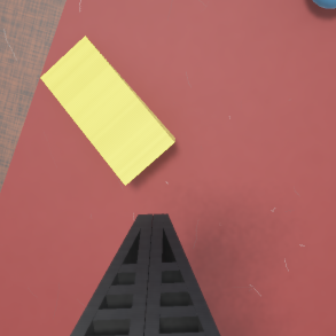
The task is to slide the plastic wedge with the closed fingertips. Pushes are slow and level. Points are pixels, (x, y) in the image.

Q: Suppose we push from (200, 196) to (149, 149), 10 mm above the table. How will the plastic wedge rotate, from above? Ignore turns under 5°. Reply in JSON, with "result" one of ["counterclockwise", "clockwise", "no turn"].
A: {"result": "no turn"}
